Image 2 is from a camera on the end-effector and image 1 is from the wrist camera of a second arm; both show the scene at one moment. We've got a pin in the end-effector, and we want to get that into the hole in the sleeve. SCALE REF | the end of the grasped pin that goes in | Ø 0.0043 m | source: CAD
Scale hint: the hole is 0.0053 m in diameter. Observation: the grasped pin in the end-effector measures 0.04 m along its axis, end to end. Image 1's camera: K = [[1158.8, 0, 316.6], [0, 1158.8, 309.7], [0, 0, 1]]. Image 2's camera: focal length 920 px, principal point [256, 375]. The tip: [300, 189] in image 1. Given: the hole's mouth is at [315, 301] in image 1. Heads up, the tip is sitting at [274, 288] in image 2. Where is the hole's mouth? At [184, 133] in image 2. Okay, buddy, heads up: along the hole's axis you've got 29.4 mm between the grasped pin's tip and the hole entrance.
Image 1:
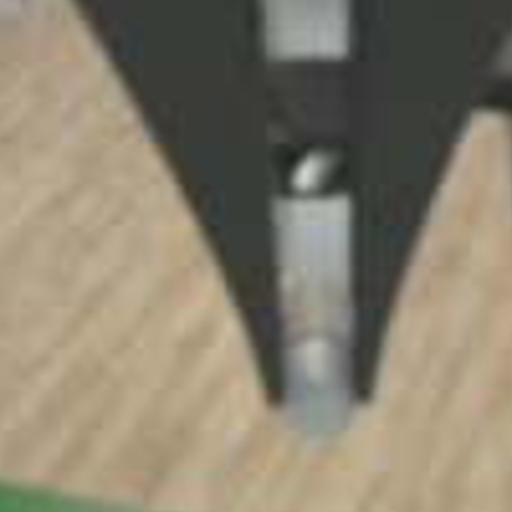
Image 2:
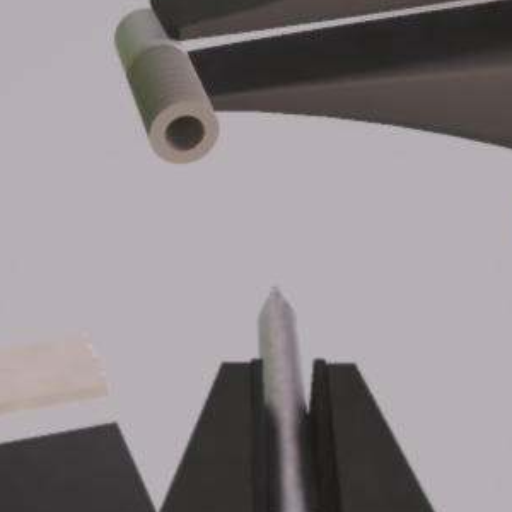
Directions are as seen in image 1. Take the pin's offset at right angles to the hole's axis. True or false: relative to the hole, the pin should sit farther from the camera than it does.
True
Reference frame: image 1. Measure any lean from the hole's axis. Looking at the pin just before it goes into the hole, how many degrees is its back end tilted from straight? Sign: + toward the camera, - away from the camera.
-14.7°
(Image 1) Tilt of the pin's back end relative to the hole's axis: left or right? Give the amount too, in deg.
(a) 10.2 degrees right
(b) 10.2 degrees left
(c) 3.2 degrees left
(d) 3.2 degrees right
a
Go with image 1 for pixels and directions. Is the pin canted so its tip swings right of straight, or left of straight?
Left
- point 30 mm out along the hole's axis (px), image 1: [312, 204]
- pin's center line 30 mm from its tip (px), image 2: [289, 476]
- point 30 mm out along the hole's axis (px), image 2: [247, 284]
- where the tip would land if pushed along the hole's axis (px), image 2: [210, 142]
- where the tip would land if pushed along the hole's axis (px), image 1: [302, 282]
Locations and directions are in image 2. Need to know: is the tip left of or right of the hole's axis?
right
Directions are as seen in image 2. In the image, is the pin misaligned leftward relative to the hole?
No
